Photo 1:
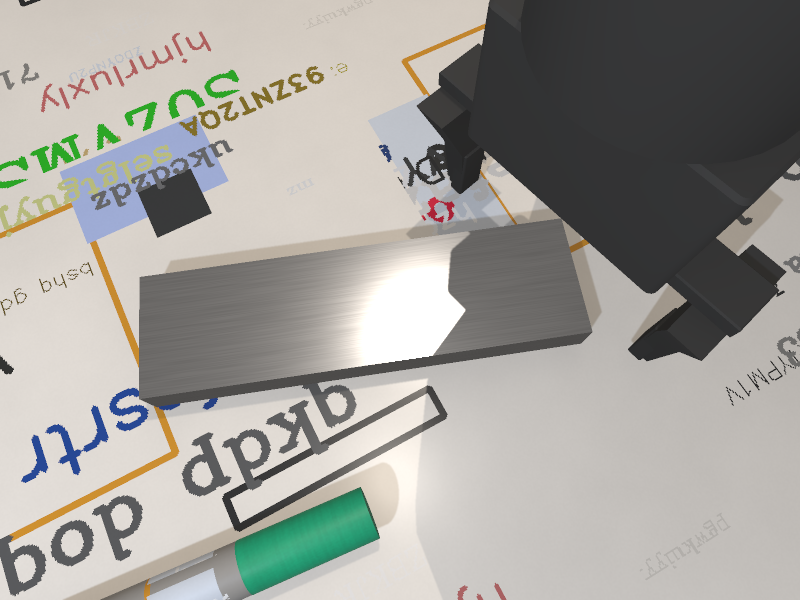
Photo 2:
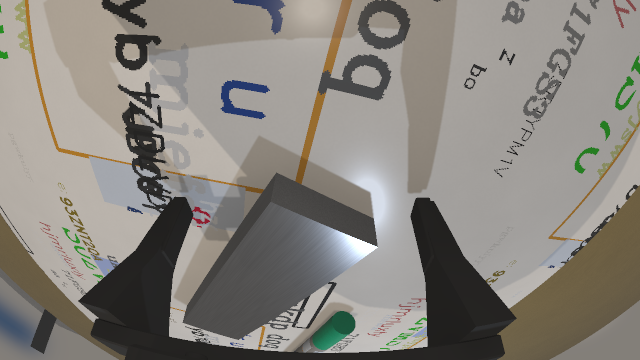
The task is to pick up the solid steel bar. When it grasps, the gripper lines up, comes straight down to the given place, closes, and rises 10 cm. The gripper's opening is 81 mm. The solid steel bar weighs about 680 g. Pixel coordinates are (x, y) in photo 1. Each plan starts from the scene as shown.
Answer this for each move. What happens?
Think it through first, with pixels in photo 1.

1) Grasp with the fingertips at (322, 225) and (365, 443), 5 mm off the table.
Way in: clear.
The fingers overlap it by 9 mm from their tips.
Width at the pads: 42 mm
Once gripped, the pads press on it head-on.
Weight: about 680 g
Center of mass: (362, 310), 8 mm horizontally from the middle of where it's gripped
The pads can hold that.
Answer: It's held firmly, and lifts cleanly.

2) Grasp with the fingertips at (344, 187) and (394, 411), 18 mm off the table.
Way in: clear.
Between the pads: nothing. They close 4 mm short of it.
Answer: The fingers miss it, and close on air.
